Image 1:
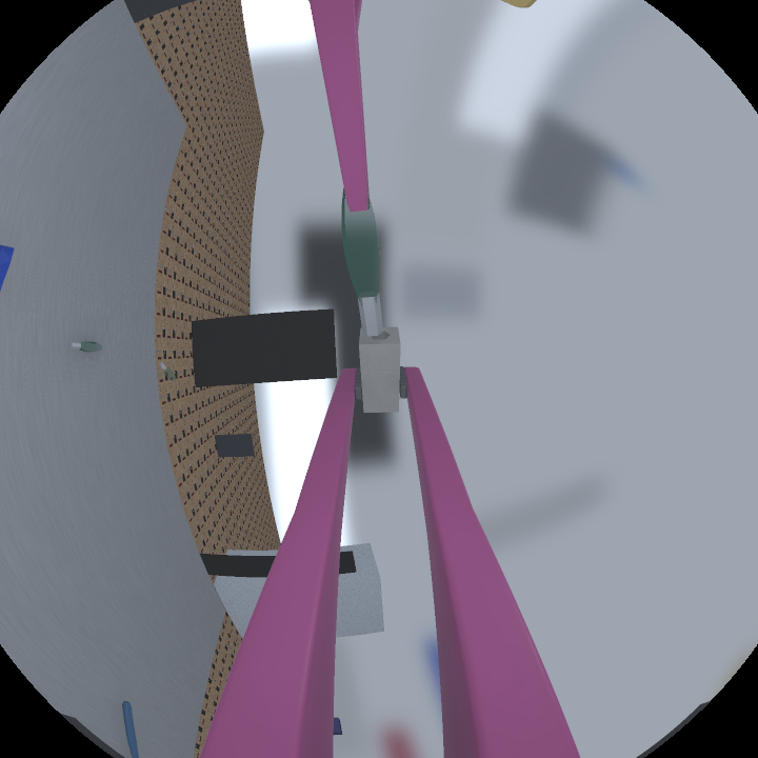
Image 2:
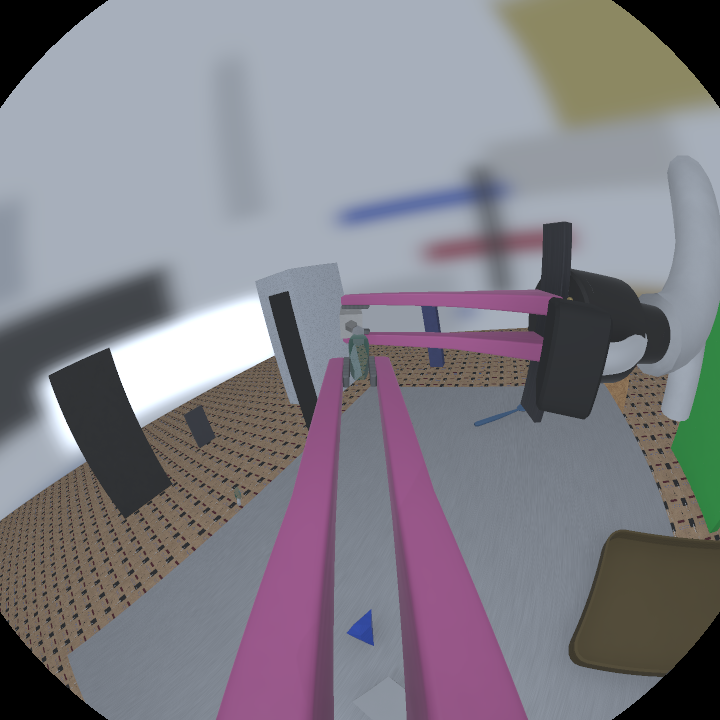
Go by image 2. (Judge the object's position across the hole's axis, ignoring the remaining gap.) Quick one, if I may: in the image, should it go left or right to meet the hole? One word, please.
left
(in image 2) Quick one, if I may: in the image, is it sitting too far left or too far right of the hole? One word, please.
right
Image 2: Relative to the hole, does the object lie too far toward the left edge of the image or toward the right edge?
It lies too far toward the right edge.
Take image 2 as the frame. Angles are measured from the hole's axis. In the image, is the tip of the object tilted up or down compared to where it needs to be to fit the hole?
up
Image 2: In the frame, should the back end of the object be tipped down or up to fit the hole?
up
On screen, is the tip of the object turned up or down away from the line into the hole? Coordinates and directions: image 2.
up
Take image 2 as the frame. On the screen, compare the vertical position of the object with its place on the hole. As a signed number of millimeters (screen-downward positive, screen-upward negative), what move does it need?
-2 mm
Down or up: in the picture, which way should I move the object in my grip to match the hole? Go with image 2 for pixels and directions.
up
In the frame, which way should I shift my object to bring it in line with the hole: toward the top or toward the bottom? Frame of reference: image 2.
top
